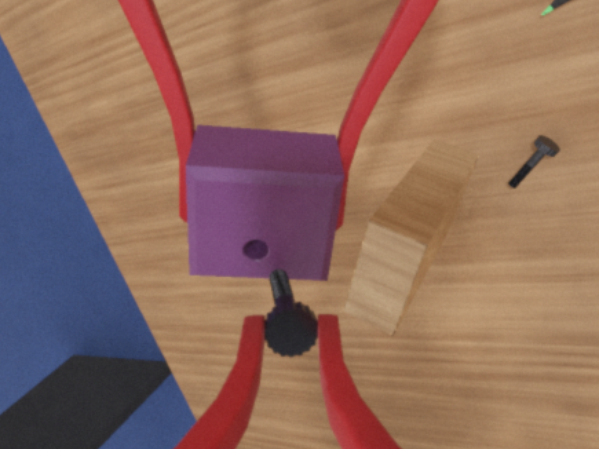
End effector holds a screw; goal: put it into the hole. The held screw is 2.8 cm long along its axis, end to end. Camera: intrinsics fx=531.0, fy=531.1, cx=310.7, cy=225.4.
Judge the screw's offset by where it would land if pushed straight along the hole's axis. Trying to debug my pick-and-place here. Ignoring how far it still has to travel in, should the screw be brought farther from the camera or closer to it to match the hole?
Closer
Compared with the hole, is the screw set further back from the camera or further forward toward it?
Further back
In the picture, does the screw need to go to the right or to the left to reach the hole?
It needs to go to the left.
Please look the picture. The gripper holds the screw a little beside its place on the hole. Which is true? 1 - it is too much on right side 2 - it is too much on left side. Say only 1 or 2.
1
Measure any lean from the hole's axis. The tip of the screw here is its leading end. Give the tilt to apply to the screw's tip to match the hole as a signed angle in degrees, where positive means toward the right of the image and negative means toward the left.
+5°
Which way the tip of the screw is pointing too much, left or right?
It points too much to the left.
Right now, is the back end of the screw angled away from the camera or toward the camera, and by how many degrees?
Toward the camera, 15 degrees
